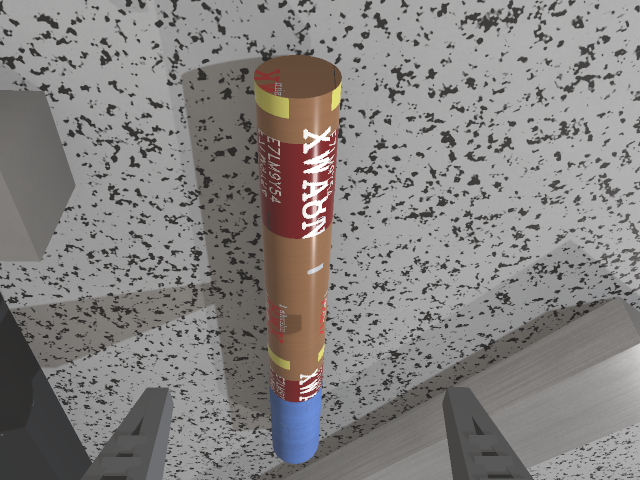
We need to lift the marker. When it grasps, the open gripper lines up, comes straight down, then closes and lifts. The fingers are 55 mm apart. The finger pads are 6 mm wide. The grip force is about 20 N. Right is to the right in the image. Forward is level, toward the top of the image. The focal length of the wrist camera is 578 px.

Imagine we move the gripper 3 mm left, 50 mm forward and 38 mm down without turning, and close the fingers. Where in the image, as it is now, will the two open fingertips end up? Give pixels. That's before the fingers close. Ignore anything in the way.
(145, 77) and (437, 79)

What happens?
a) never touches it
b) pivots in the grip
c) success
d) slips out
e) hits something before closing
c
